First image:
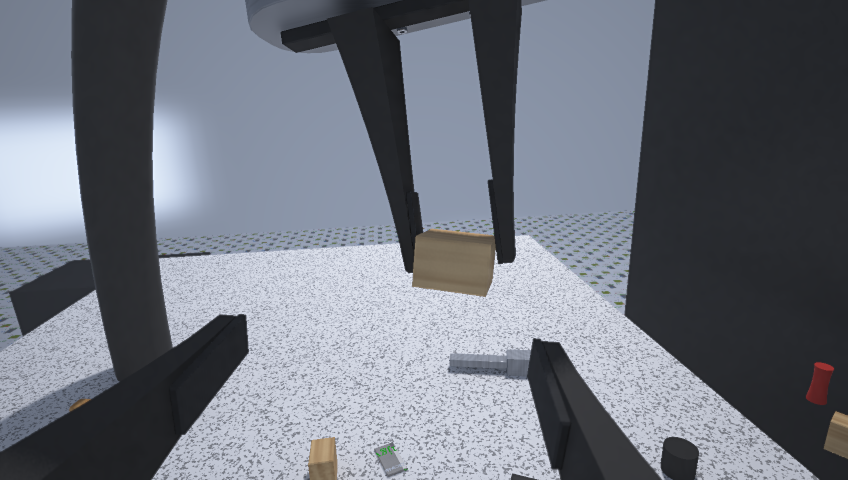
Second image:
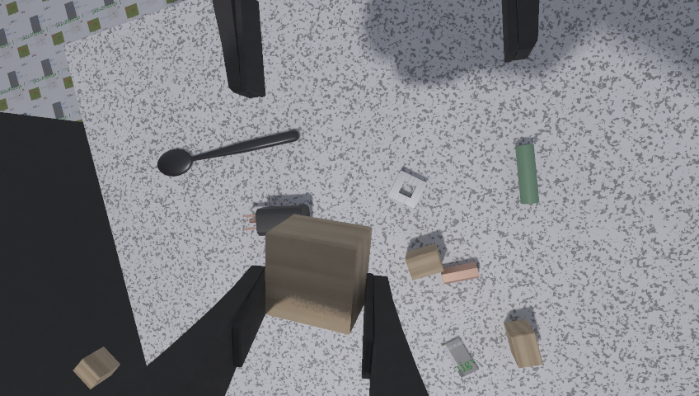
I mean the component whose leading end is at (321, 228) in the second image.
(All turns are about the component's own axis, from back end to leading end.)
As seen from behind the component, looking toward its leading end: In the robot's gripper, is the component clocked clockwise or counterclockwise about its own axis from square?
Counterclockwise
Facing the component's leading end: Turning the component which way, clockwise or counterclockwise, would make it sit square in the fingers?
Counterclockwise
